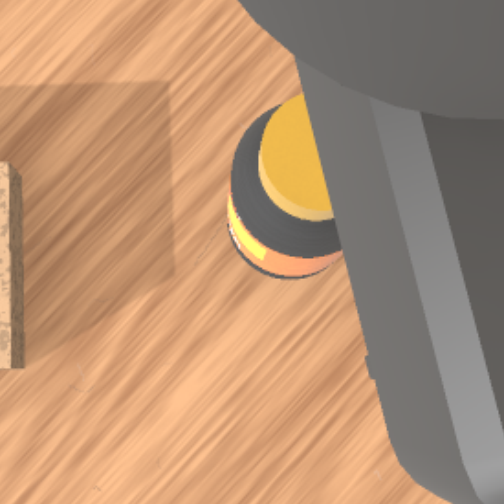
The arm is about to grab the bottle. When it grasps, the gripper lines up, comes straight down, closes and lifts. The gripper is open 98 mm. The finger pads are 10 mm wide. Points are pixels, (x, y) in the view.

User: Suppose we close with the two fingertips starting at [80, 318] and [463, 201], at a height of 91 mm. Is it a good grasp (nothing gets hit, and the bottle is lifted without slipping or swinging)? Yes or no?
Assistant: No
